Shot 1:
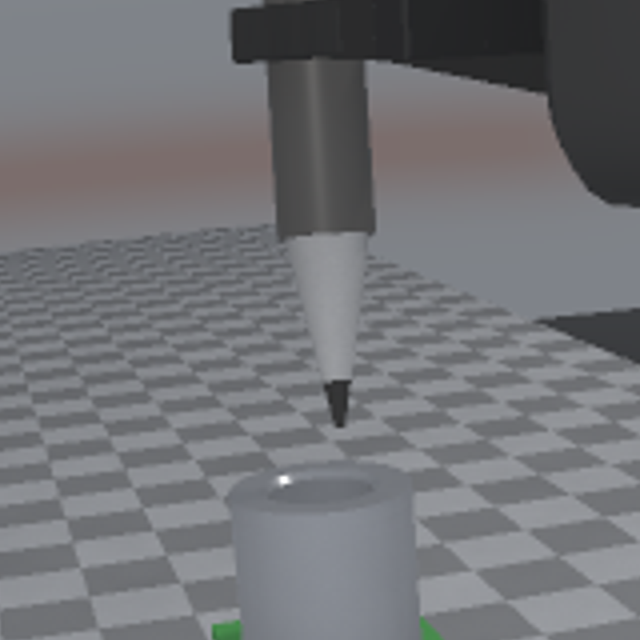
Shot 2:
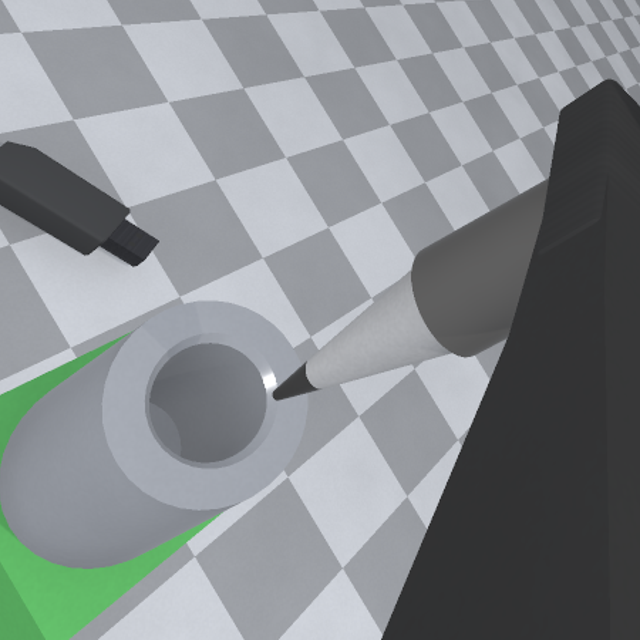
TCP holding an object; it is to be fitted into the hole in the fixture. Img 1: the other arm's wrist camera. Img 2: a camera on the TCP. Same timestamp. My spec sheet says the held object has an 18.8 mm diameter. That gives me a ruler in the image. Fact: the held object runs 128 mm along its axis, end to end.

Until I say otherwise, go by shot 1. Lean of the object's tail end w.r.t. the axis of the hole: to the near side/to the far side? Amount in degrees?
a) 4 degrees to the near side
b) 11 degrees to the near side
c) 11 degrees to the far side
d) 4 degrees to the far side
c
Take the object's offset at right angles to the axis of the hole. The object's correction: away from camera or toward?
Toward the camera.
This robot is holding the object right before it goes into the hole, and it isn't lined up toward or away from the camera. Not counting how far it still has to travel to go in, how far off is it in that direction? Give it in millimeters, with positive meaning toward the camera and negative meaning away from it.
-3.0 mm
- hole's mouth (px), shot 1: [320, 486]
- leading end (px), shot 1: [340, 428]
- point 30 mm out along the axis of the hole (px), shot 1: [308, 329]
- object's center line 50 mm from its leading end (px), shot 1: [322, 164]
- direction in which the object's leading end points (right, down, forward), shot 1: [0.07, 1.00, 0.07]
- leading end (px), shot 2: [276, 395]
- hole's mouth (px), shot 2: [216, 397]
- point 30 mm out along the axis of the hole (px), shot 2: [328, 327]
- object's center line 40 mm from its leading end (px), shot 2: [470, 289]
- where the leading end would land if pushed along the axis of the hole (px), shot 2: [240, 416]
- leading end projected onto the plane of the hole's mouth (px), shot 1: [343, 479]
